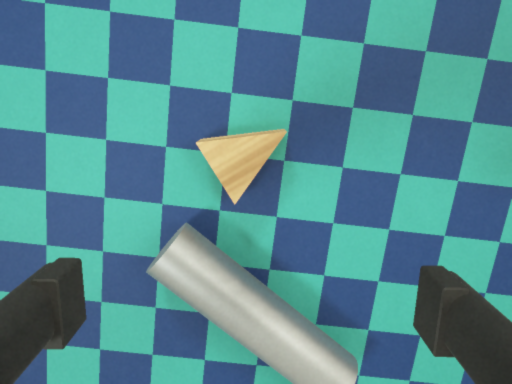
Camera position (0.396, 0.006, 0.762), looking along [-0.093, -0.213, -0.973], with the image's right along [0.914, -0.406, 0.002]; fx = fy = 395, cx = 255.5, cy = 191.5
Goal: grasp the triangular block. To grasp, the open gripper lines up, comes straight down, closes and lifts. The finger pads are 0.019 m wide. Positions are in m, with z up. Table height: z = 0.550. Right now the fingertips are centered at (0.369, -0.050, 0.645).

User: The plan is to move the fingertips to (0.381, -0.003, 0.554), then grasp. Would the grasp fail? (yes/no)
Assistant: no

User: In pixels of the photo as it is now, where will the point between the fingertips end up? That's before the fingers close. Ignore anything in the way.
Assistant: (236, 124)
